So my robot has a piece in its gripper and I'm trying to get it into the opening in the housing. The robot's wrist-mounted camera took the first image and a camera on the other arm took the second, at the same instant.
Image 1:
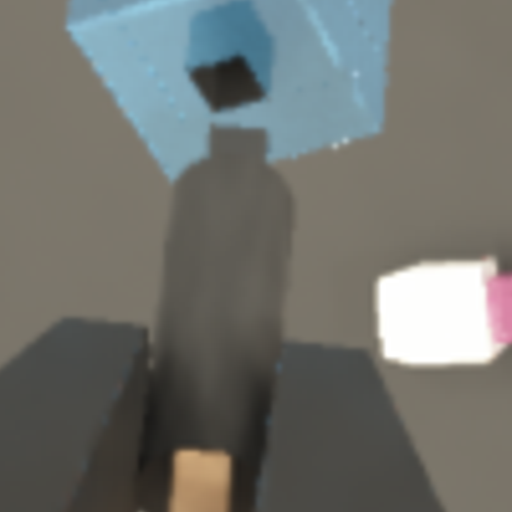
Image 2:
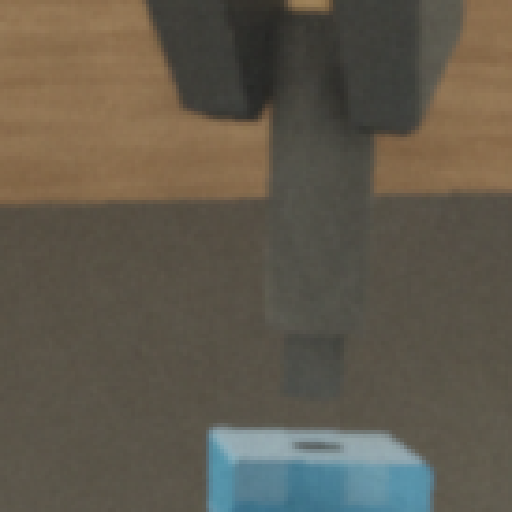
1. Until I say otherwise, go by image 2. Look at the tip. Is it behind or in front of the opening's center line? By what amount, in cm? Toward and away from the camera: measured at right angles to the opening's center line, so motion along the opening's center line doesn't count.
0.20 cm behind
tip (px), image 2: (312,395)
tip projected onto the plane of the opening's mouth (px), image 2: (310,442)
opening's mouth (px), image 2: (317,446)
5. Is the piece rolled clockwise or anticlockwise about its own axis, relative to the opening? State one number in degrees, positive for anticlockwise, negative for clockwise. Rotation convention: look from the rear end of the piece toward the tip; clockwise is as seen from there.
-28
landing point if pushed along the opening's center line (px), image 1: (242,104)
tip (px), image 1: (238,146)
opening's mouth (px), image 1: (227,84)
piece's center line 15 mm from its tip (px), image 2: (320,207)
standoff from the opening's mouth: 0.39 cm
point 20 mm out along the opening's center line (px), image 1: (202,313)
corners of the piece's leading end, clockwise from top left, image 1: (209,122), (269,128), (266,170), (208,164)
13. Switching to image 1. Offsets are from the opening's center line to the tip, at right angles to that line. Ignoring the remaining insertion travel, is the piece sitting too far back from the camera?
Yes.
